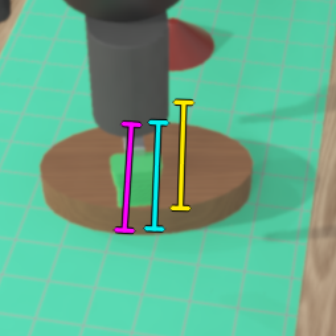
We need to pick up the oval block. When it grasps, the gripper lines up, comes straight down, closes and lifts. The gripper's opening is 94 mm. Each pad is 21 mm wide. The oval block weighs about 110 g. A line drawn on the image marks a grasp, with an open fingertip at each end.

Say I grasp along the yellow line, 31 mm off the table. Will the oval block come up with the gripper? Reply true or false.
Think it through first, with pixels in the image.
Open fingertips: (180, 208) and (183, 102)
Way in: clear.
Between the pads: nothing. They close 8 mm short of it.
Answer: false
